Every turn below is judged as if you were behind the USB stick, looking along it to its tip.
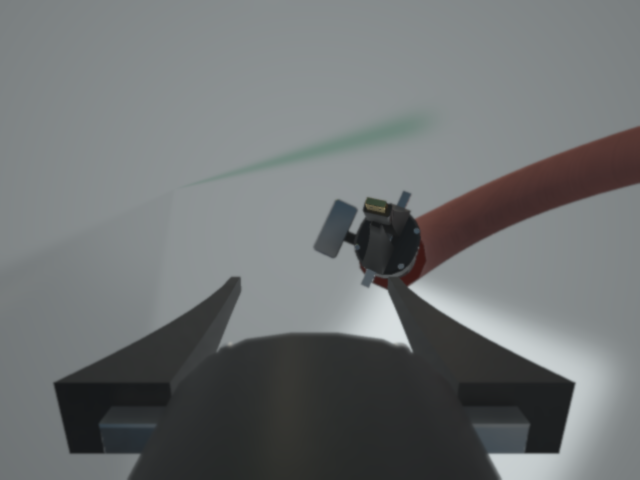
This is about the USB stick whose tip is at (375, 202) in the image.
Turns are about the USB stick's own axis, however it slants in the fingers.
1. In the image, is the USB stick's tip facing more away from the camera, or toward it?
Toward
